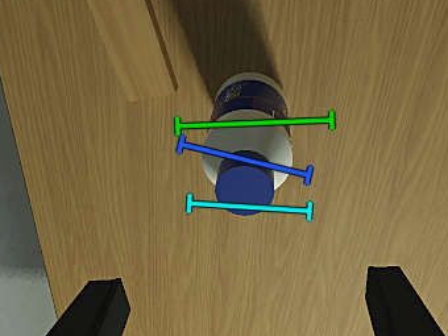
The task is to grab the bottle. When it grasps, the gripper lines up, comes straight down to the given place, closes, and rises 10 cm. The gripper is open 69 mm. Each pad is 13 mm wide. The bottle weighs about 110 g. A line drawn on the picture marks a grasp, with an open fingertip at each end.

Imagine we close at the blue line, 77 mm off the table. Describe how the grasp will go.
It's held firmly, and lifts cleanly.
